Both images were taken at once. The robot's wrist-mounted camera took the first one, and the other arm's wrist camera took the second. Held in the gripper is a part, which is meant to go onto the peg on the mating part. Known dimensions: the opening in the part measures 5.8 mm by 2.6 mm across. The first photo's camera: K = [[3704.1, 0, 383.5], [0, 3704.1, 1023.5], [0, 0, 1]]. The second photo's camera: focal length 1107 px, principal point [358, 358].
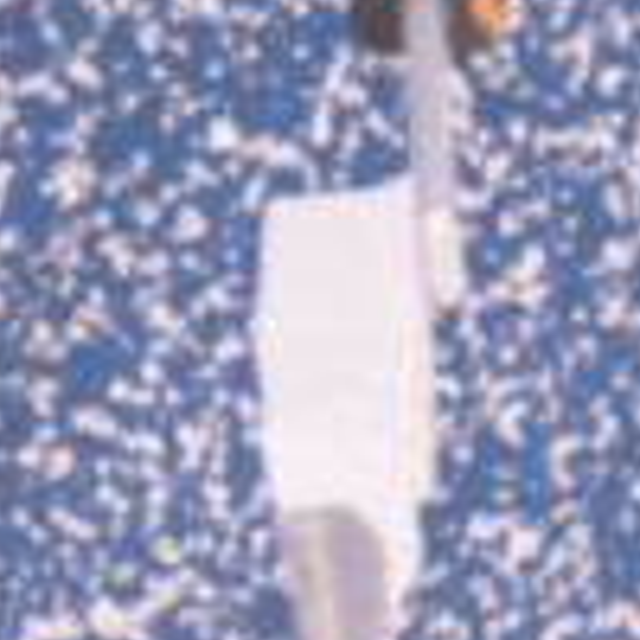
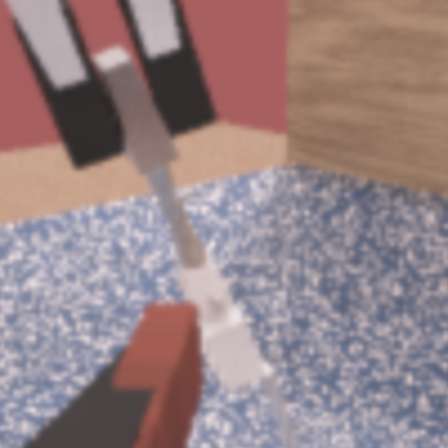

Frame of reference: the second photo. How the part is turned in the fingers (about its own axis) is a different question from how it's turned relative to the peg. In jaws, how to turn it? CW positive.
+7°
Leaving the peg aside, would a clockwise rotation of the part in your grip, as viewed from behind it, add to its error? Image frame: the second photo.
No
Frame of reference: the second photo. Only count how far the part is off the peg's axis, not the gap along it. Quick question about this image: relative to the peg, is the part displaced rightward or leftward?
It's displaced leftward.
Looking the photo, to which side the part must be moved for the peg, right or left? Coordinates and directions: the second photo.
Right
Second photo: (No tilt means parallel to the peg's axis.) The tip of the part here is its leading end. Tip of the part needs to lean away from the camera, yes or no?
No
